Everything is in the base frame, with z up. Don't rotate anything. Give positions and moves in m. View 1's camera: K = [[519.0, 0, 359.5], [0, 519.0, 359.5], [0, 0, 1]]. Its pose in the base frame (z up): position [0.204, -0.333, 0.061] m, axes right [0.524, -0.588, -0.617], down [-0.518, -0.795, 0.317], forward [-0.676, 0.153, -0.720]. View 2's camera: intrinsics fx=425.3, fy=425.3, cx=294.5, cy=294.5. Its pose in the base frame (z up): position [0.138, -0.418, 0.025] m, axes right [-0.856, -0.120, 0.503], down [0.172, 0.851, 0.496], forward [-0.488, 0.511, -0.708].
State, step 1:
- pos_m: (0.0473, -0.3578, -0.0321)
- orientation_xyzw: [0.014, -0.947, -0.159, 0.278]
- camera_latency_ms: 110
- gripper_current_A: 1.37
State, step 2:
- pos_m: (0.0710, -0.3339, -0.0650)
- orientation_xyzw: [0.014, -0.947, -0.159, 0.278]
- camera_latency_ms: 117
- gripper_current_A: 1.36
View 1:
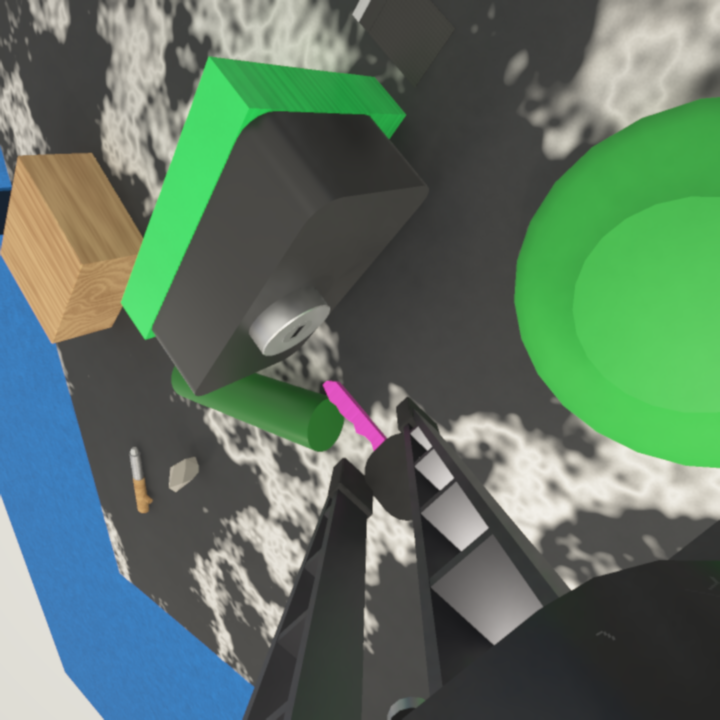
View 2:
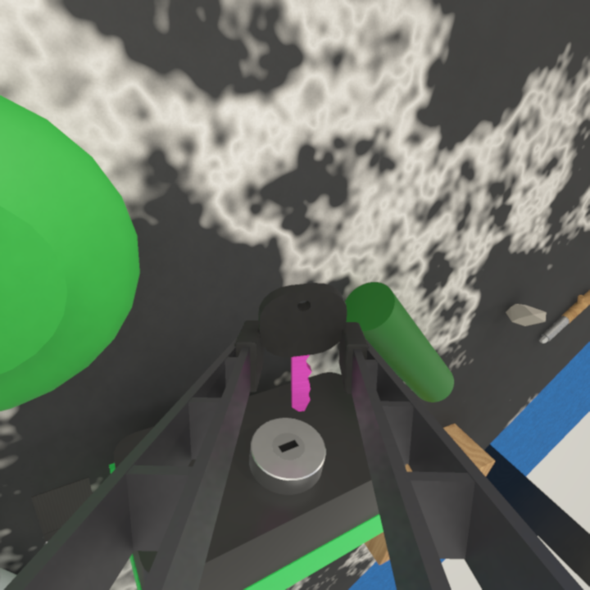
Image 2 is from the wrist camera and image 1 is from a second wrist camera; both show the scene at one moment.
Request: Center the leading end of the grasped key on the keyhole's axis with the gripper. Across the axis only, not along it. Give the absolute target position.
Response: (0.0727, -0.3339, -0.0665)
